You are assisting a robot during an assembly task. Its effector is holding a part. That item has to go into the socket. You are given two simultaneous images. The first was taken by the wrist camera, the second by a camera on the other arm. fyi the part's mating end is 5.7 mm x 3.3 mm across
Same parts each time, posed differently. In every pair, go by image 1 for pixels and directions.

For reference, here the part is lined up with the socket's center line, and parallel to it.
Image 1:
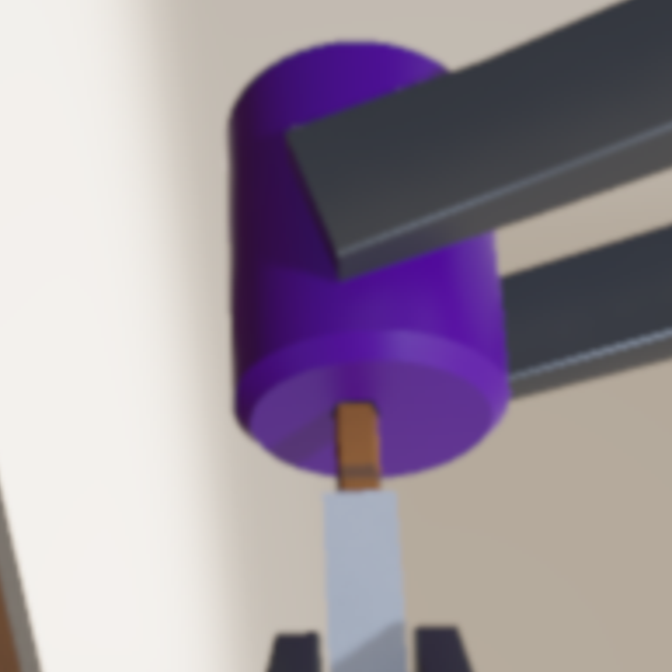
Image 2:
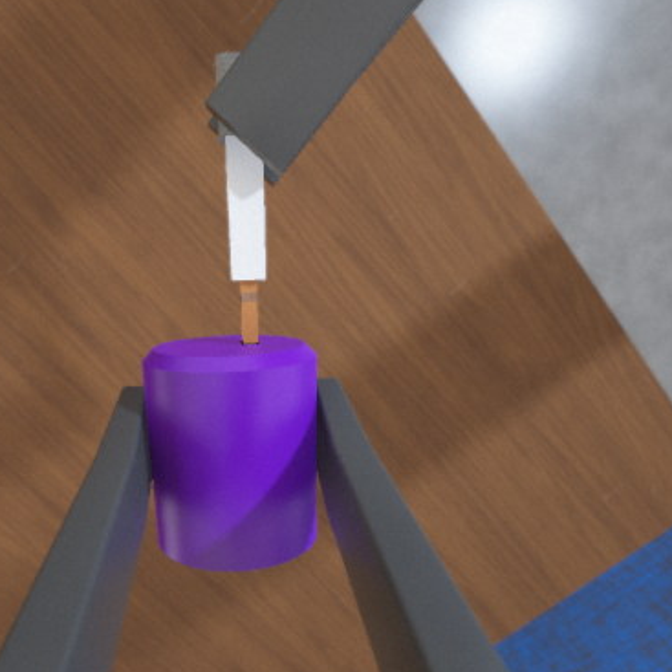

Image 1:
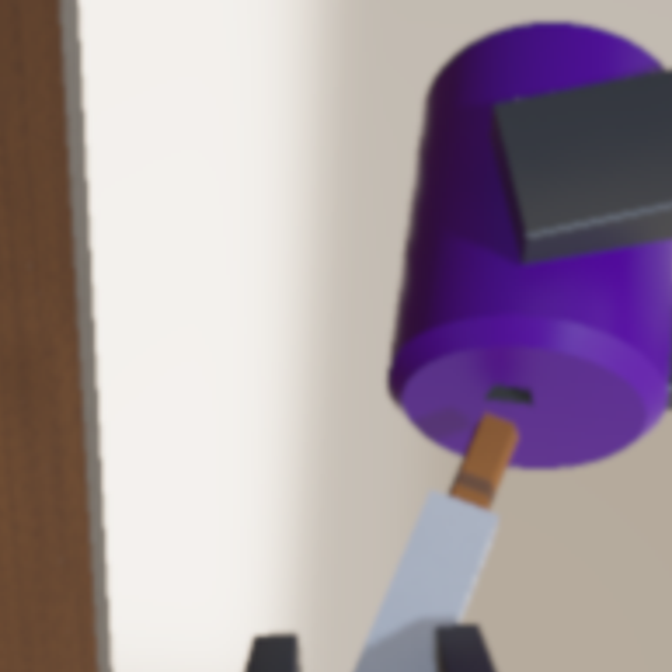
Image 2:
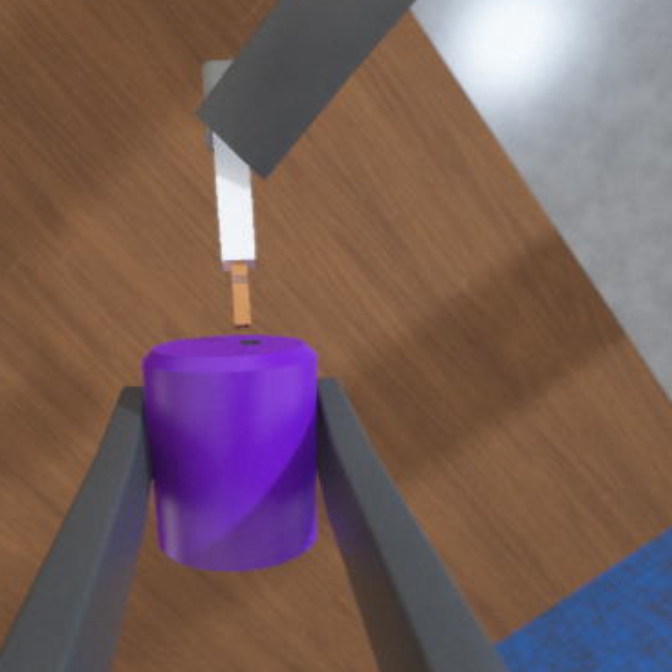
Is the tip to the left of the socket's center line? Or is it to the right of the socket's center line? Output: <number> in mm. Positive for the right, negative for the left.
-1.0
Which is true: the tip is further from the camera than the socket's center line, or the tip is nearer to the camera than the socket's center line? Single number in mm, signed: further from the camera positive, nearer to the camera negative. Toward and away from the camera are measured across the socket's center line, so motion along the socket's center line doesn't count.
+1.4
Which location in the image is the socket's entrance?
(510, 394)

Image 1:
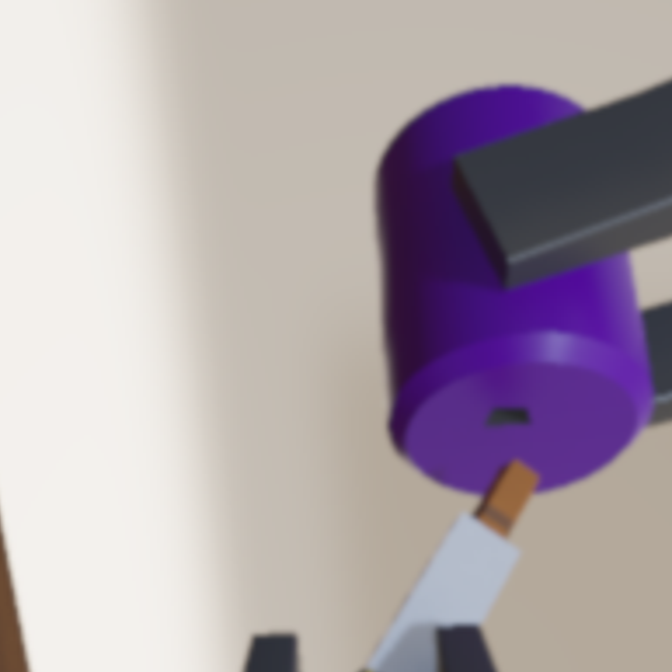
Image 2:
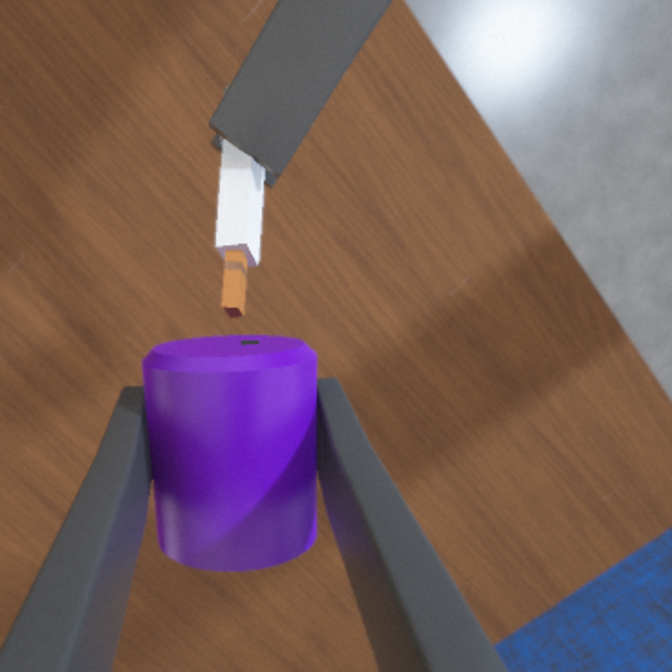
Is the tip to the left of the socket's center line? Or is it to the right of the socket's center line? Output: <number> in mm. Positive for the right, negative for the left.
+1.1
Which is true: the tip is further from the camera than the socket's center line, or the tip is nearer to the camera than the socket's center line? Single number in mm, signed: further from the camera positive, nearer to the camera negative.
+3.5
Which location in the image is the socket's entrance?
(508, 416)

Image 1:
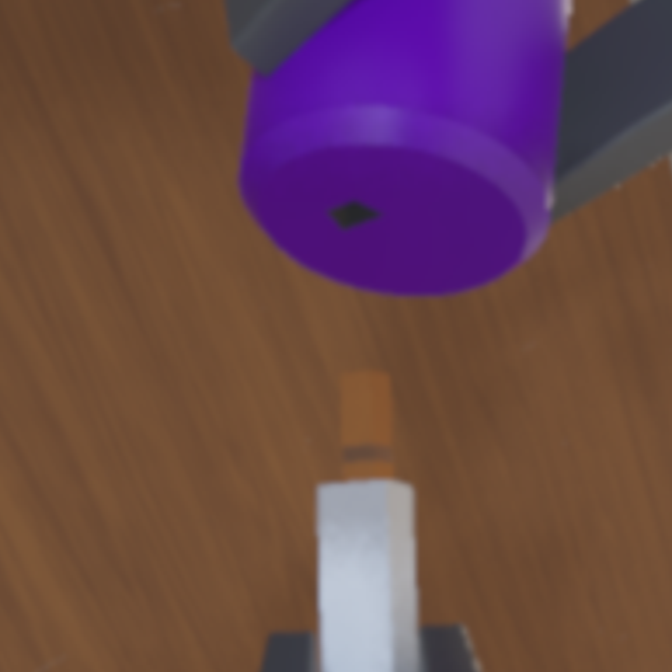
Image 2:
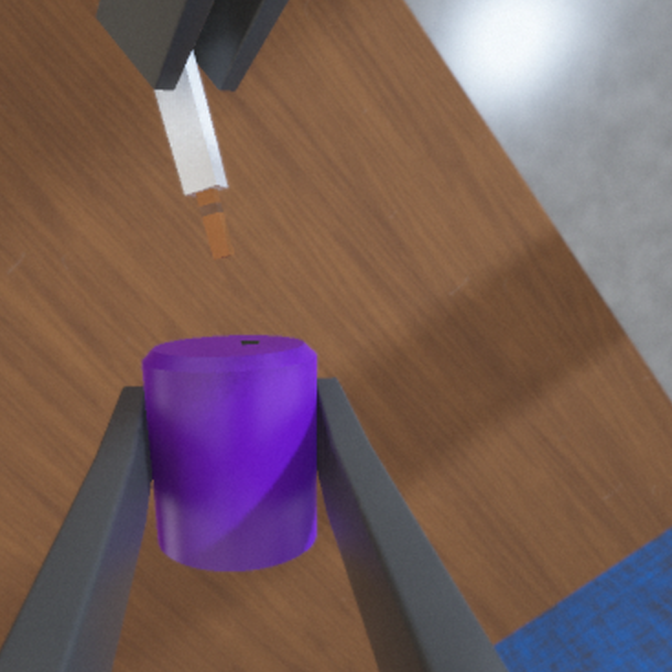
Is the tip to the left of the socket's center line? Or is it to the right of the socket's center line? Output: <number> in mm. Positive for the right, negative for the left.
+3.2
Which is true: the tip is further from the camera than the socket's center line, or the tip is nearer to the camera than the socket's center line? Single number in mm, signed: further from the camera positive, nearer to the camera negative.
+3.3
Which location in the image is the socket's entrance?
(352, 214)

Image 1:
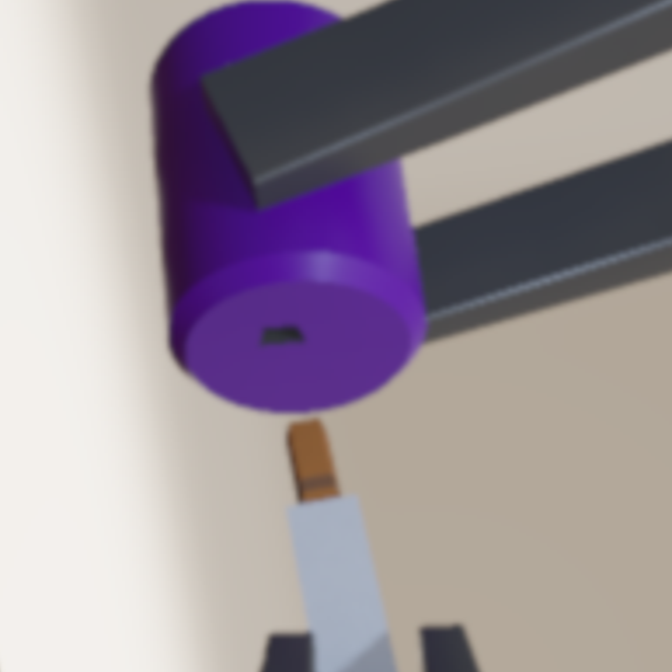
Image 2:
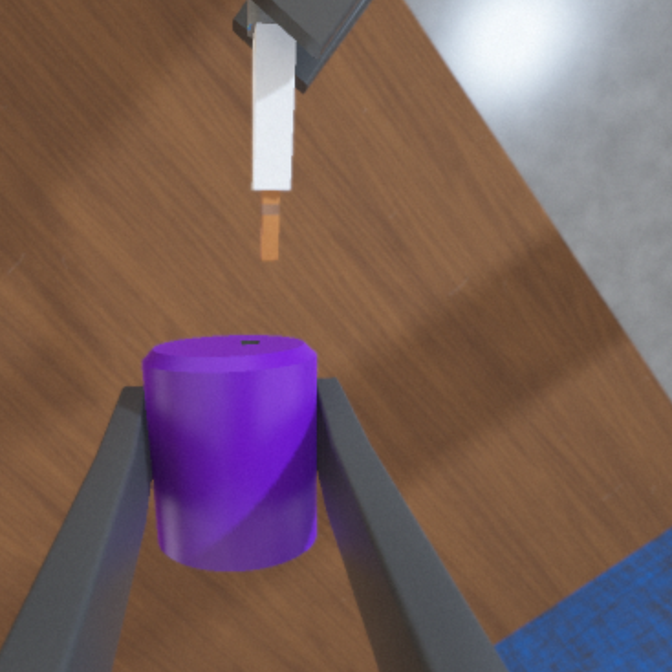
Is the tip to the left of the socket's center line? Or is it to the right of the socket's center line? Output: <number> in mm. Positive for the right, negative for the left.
+1.7
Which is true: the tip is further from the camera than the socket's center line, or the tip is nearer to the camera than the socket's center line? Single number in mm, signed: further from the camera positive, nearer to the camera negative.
-4.3
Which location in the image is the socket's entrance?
(281, 335)
